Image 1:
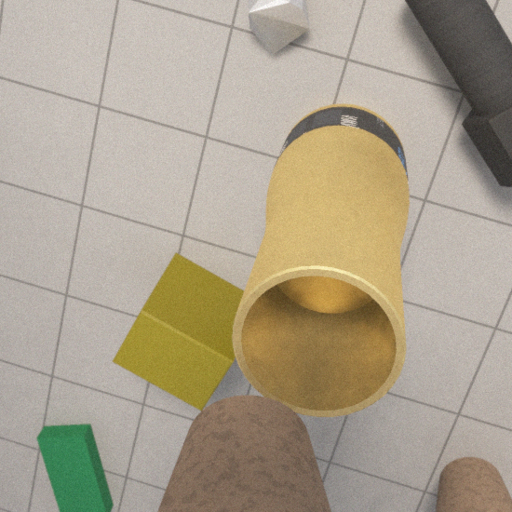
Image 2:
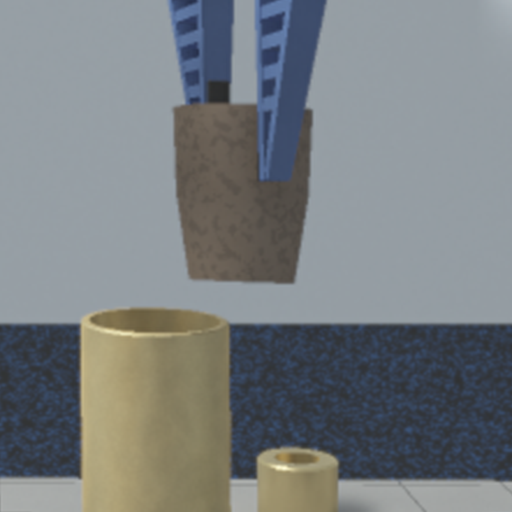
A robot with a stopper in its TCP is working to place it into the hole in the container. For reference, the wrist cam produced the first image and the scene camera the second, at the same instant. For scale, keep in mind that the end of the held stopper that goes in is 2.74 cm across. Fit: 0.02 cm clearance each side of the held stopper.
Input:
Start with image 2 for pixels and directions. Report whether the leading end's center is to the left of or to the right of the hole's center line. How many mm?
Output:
18.1 mm right
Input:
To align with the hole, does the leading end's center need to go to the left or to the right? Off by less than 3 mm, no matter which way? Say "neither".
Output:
Left
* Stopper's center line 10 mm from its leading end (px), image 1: (246, 488)
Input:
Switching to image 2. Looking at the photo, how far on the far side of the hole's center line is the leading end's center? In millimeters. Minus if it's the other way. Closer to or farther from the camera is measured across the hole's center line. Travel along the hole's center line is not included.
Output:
-4.8
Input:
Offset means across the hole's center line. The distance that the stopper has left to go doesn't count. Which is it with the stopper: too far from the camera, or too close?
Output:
Too close to the camera, 4.8 mm.
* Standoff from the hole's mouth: 9.4 mm
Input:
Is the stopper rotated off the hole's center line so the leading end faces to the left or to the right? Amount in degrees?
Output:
1° left
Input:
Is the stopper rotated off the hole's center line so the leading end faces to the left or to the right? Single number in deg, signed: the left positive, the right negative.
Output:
1
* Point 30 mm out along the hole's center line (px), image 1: (301, 461)
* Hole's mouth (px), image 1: (317, 345)
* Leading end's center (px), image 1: (248, 443)
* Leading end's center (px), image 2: (241, 281)
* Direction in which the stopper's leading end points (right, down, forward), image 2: [-0.04, 0.99, -0.15]
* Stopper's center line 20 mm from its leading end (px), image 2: (241, 184)
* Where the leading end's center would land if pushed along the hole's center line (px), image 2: (241, 326)
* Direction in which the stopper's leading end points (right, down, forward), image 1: [0.01, -0.40, 0.92]
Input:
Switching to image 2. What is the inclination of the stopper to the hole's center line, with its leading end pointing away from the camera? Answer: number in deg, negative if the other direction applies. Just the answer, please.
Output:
-9
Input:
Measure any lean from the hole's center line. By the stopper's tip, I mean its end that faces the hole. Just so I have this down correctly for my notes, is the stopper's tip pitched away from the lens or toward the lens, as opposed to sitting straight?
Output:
Toward
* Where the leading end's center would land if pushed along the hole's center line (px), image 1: (256, 410)
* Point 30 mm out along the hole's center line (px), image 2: (153, 178)
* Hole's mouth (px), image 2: (154, 320)
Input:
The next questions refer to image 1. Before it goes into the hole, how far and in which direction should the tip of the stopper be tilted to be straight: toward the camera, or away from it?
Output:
3° away from the camera
